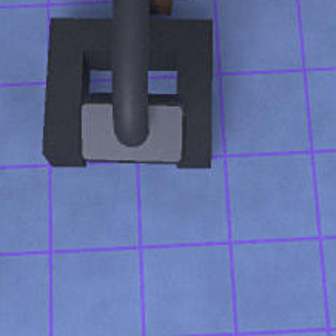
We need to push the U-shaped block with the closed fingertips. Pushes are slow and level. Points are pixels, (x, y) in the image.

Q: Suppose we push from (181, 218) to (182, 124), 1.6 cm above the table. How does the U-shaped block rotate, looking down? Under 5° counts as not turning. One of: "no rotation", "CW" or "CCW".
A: CCW
